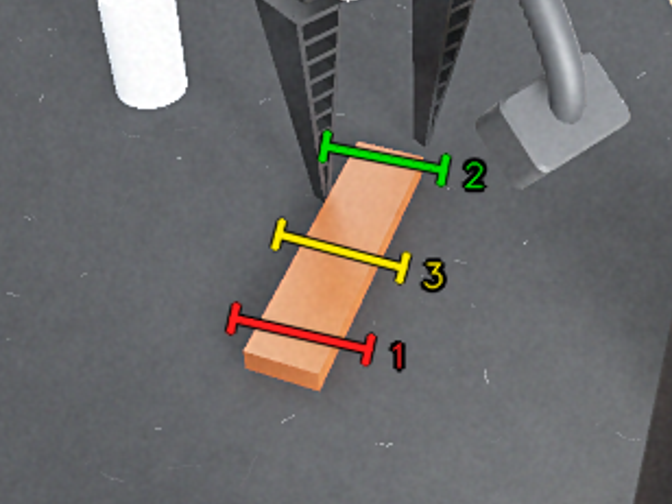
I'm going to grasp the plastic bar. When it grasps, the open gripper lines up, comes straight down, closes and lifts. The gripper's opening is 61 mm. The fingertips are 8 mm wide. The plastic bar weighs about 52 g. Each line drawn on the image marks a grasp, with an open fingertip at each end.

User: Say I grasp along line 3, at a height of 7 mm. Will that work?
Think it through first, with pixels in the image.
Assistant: Open fingertips: [278, 234] and [403, 267]
Way in: clear.
The fingers overlap it by 5 mm from their tips.
Width at the pads: 33 mm
Once gripped, the pads press on it head-on.
Weight: about 52 g
Center of mass: [340, 255], 2 mm horizontally from the middle of where it's gripped
The pads can hold that.
Answer: Yes.
